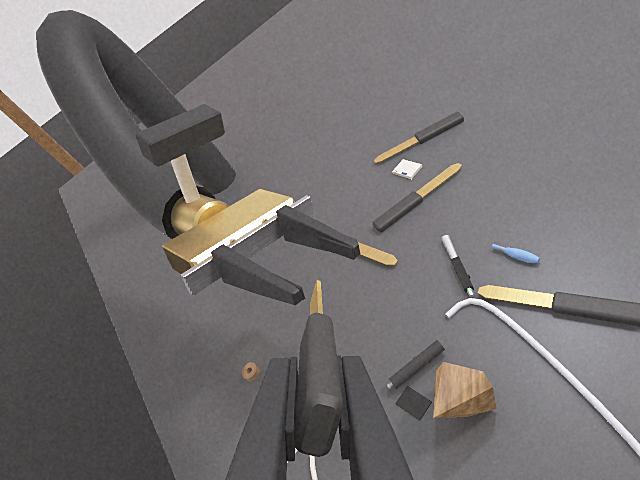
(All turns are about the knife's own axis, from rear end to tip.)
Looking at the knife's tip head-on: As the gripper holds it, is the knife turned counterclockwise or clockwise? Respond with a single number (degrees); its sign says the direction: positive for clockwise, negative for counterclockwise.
-16.8

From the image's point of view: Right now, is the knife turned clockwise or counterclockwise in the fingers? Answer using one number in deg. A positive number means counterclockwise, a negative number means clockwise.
-16.8
